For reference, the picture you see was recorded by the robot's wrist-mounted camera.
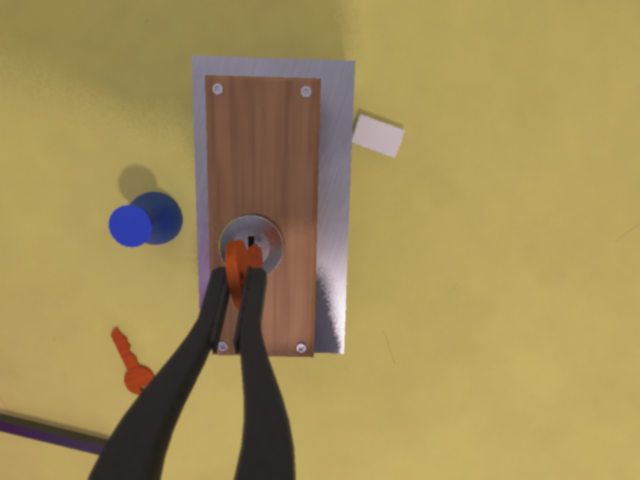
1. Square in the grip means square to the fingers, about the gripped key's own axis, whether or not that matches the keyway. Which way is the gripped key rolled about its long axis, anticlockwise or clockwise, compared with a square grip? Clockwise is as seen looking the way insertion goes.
Anticlockwise
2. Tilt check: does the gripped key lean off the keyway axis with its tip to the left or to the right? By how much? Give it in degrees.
1° left
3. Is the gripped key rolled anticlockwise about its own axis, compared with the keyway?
Yes
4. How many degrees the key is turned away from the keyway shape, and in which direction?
11° counterclockwise
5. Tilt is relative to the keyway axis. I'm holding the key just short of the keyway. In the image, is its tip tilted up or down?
Down
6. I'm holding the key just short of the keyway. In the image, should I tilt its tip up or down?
Up
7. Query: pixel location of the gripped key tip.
(259, 251)
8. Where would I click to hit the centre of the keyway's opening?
(251, 247)
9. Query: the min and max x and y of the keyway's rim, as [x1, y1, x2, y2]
[247, 235, 254, 259]
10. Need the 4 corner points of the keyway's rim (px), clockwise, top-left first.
(247, 235), (254, 235), (254, 259), (248, 259)
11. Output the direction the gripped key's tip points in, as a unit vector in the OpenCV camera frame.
[-0.02, -0.14, 0.99]
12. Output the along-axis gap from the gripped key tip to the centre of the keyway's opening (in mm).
6.6
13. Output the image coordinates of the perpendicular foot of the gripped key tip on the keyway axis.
(248, 251)
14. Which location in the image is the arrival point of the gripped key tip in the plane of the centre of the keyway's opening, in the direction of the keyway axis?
(261, 247)
